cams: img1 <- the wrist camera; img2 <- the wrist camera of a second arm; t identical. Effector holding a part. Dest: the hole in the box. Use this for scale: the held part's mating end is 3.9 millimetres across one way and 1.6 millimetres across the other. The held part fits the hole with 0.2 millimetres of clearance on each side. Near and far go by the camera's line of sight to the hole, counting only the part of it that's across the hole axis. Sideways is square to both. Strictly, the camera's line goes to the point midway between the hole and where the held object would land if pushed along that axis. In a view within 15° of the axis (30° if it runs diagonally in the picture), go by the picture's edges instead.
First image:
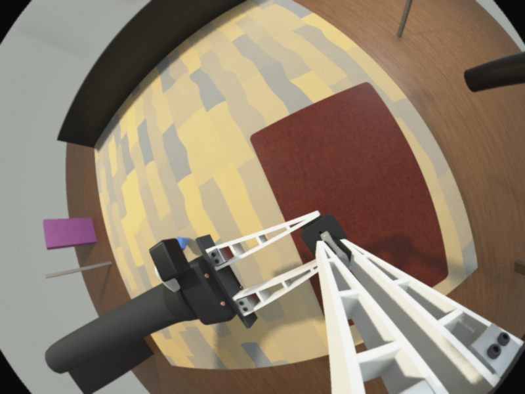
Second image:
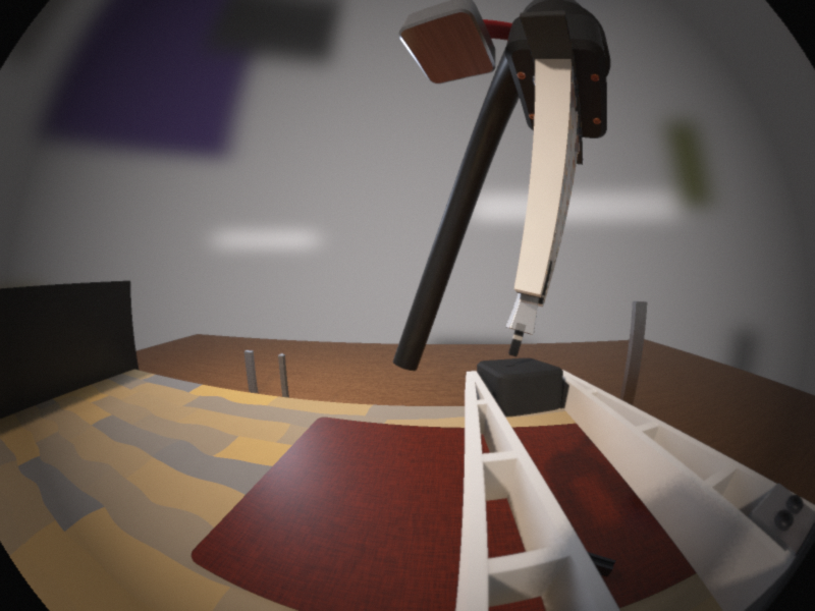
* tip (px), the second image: [512, 355]
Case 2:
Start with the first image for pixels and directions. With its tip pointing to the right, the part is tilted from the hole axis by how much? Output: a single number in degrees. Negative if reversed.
-9
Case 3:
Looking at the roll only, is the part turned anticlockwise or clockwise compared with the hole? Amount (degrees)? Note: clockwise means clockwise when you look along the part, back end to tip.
Can't tell exactly from this view: somewhere between 32° clockwise and 18° anticlockwise. A closer look or another angle would help.
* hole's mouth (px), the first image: [321, 233]
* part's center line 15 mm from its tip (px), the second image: [522, 320]
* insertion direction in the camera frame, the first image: [0.23, 0.10, 0.97]
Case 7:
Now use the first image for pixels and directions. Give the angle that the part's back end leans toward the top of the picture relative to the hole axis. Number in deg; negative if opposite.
-14
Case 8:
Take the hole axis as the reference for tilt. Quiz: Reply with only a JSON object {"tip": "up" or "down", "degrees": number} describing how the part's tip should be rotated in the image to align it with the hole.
{"tip": "down", "degrees": 14}
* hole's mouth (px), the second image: [511, 365]
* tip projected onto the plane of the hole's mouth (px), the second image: [512, 365]
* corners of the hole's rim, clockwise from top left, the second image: [505, 365], [514, 365], [516, 365], [507, 366]
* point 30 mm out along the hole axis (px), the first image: [324, 237]
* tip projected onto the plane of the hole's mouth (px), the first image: [322, 233]
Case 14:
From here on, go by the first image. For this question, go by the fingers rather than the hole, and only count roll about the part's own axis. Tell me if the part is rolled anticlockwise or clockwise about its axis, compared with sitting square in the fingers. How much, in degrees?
Can't tell exactly from this view: probably between 10° anticlockwise and 60° anticlockwise. A closer look or another angle would help.
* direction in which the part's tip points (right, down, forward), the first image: [0.06, -0.15, 0.99]
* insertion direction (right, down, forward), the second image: [0.01, 1.00, -0.01]
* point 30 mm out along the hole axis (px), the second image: [511, 292]
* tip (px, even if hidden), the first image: [323, 234]
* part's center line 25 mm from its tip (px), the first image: [332, 246]
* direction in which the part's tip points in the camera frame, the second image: [-0.28, 0.96, -0.03]
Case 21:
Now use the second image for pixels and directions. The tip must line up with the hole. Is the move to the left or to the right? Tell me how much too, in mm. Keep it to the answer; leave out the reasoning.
0.4 mm left
